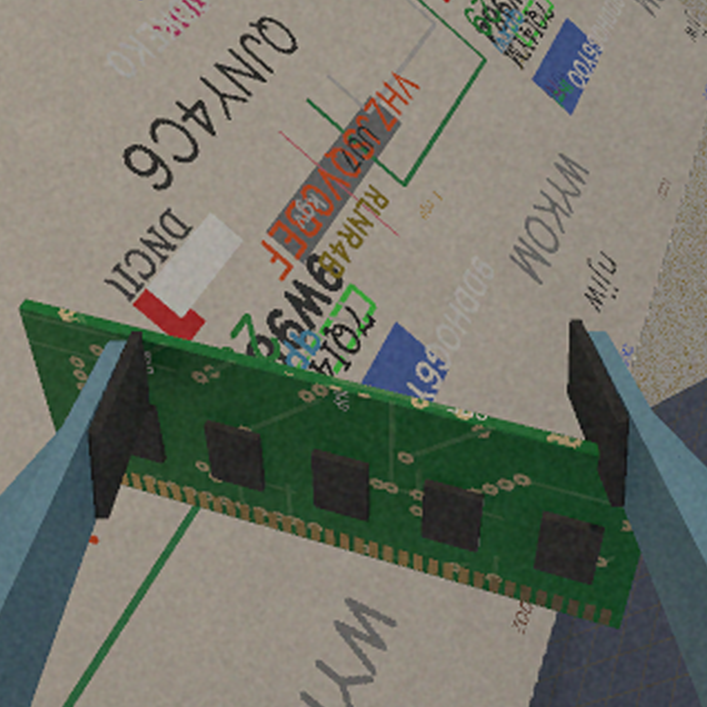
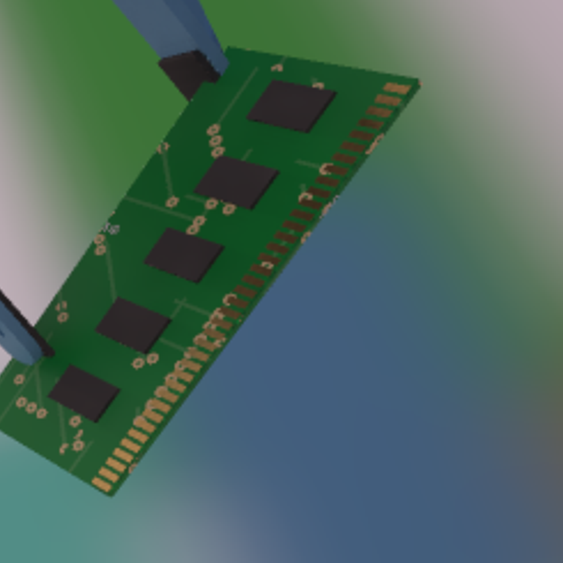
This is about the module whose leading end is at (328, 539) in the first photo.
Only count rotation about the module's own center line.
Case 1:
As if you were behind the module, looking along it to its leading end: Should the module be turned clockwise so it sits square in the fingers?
no
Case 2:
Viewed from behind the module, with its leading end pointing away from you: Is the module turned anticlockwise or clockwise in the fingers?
clockwise
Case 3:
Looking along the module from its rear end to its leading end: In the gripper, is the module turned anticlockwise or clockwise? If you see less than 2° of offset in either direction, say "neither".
clockwise
